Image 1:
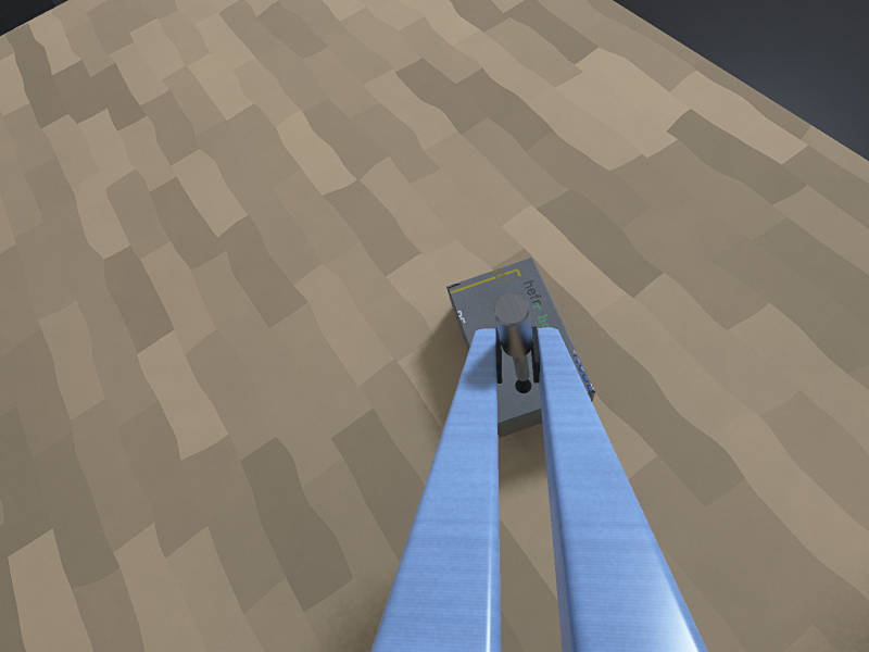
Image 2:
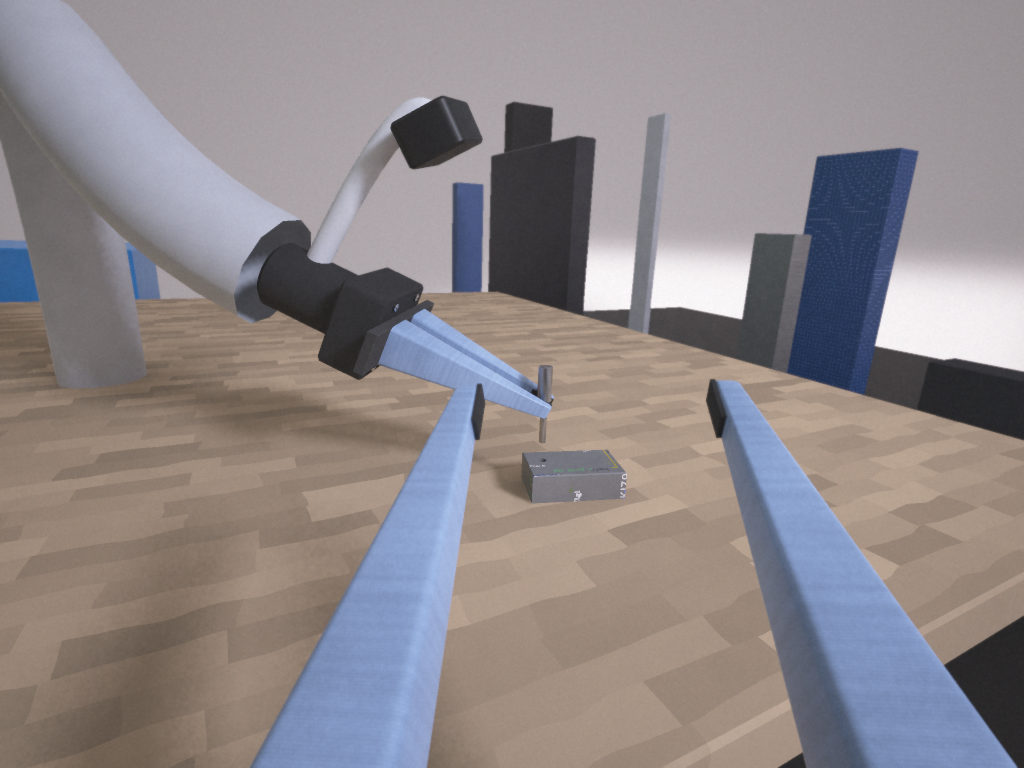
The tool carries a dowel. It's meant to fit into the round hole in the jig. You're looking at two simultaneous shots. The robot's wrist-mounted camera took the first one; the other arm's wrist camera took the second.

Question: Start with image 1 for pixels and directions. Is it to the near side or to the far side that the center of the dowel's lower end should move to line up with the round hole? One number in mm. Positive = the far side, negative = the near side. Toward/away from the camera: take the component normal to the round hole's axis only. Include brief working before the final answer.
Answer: Image 1: tip at (523, 374), round hole at (523, 385)
Image 2: tip at (542, 442), round hole at (541, 460)
Let g be the gap along the axis, d the offset away from image 1's camera, and s the offset to the right in image 1
s ≈ 0.0 mm
In image 1 it looks 3.3 mm out along the axis: 0.32 g + 0.95 d = 3.3
In image 2 it looks 10.8 mm out along the axis: 0.91 g - 0.04 d - 0.41 s = 10.8
Solving: g = 11.8 mm, d = -0.5 mm
Answer: +0.5

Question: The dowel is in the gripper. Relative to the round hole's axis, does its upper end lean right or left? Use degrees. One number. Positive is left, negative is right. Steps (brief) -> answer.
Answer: Tip at (523, 374)
30 mm back along its center line: (516, 336)
If it were straight, that would be at (521, 335)
The difference has a component of 5.7 px left
At about 3.85 px/mm, that's 5.7 / 3.85 = 1.5 mm
Its upper end leans asin(1.5 / 30) = 3° that way, so its tip points right
Answer: +3
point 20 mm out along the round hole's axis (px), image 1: (522, 364)
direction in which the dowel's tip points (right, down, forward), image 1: [0.20, 0.42, 0.89]
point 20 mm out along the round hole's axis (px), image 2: (543, 429)
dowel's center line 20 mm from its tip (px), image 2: (543, 410)
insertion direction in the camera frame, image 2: [-0.04, 0.96, 0.27]
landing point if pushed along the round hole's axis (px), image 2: (541, 460)
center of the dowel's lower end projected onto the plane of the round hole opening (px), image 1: (523, 386)

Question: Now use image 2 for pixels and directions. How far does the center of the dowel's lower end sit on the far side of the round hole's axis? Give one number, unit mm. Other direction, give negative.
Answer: +0.1
